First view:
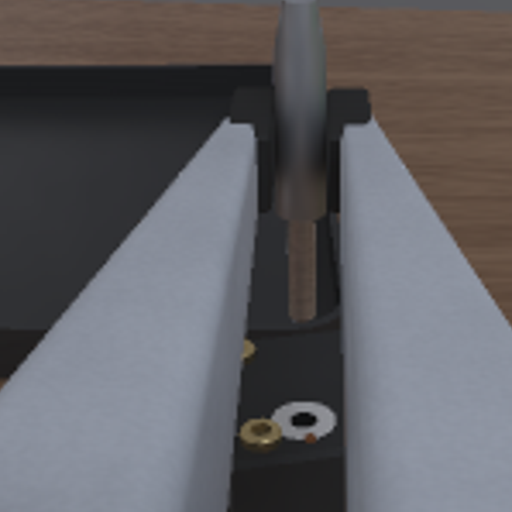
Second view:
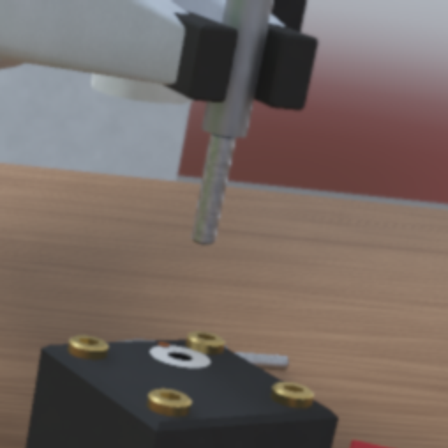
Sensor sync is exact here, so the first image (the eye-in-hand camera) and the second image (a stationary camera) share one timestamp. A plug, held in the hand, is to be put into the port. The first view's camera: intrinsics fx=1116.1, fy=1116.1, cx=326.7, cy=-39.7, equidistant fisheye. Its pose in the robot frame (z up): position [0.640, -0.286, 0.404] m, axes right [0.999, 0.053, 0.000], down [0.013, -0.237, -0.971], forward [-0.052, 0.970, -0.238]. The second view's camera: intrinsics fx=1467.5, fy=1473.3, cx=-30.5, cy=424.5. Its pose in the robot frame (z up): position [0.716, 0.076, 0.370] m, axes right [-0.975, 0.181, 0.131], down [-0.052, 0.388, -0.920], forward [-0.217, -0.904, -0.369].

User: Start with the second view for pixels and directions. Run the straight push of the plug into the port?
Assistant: Yes. It's lined up and straight, so push it straight in.
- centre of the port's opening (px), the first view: (303, 420)
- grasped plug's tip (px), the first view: (302, 317)
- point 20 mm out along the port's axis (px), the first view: (302, 315)
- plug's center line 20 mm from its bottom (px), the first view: (301, 198)
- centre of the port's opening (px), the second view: (180, 356)
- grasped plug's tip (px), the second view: (202, 242)
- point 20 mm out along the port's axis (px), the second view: (202, 240)
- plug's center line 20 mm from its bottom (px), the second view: (226, 119)
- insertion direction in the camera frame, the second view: [-0.13, 0.92, 0.37]
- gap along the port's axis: 19.6 mm
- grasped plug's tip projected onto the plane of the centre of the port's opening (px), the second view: (180, 356)
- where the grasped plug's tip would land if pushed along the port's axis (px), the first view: (303, 420)

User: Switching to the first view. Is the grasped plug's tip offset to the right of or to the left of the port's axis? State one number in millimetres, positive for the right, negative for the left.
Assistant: 0.0
